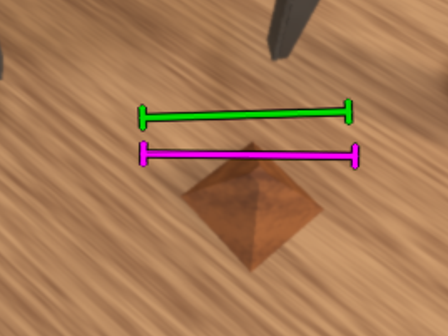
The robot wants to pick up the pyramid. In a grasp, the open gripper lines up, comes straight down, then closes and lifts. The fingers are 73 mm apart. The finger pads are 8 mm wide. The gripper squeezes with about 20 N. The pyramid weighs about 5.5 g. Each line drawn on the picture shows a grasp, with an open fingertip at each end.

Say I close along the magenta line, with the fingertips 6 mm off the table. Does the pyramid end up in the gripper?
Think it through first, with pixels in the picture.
Open fingertips: [143, 153] and [355, 156]
Way in: clear.
The fingers overlap it by 6 mm from their tips.
They meet a corner or a slope.
That's too steep for friction to hold.
Answer: No
